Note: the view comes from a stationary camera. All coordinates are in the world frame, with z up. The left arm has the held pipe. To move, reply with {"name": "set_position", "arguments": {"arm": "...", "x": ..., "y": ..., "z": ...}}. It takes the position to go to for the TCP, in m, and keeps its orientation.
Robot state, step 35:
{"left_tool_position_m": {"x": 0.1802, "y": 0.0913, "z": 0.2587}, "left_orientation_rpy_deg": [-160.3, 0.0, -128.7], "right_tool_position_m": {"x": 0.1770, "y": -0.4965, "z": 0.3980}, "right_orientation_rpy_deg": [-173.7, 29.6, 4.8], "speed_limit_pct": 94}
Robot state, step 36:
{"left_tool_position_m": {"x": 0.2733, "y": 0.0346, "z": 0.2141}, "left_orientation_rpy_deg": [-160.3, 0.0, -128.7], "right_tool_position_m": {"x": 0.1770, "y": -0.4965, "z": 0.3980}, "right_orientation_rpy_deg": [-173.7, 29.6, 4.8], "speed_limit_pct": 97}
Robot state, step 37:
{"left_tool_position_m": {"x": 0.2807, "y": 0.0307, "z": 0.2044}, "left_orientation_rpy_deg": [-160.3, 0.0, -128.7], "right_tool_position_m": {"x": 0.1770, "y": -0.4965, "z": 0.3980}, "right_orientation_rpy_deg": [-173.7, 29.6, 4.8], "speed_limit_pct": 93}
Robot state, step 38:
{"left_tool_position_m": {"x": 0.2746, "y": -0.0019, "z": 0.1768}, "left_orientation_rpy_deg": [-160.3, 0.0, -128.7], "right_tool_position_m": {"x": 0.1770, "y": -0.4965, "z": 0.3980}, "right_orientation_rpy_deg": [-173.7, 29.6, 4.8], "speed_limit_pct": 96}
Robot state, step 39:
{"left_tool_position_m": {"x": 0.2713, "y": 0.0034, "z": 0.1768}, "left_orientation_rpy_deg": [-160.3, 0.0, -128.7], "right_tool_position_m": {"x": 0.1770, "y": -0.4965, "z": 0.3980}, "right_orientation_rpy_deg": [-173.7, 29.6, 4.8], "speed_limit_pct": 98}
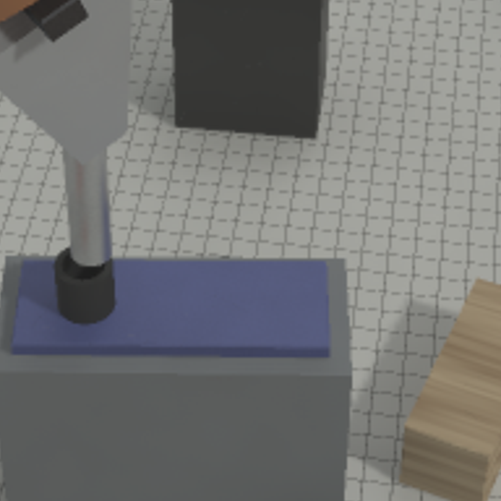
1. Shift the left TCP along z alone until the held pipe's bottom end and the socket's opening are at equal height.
{"name": "set_position", "arguments": {"arm": "left", "x": 0.2713, "y": 0.0034, "z": 0.1680}}

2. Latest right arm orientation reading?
[-173.7, 29.6, 4.8]
